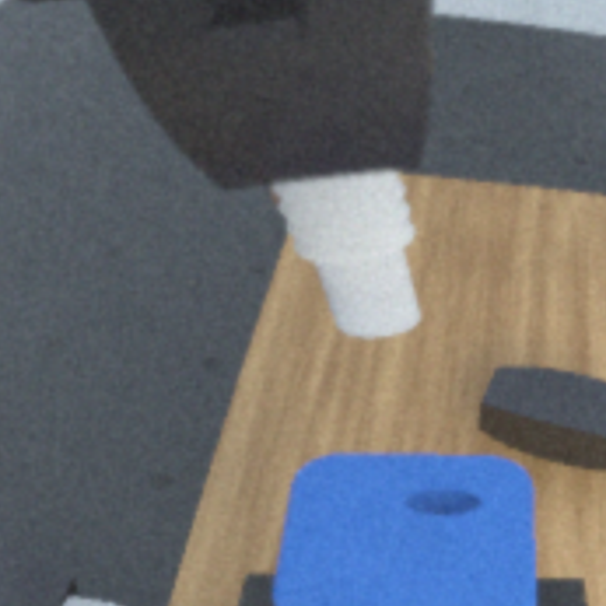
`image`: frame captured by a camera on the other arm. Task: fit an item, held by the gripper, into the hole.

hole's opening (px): [442, 501]
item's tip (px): [379, 322]
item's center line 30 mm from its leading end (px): [310, 95]
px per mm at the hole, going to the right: 9.2
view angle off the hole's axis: 45.3°
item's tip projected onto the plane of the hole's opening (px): [388, 489]
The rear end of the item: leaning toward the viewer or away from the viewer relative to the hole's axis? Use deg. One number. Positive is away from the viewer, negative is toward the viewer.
-16.0
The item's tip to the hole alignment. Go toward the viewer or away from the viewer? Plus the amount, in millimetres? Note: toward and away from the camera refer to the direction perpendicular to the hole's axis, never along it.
toward, 2.3 mm
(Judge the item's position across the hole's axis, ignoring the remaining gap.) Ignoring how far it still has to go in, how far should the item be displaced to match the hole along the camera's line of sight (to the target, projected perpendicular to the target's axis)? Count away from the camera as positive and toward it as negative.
-2.3 mm
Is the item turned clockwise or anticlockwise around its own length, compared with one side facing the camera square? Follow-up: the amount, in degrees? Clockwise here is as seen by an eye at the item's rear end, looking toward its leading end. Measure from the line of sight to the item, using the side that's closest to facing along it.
clockwise, 15.8°
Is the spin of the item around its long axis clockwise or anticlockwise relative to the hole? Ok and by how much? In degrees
0.0°
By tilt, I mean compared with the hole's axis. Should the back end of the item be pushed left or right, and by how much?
Right, 8.2°
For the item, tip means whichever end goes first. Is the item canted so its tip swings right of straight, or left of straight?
Right
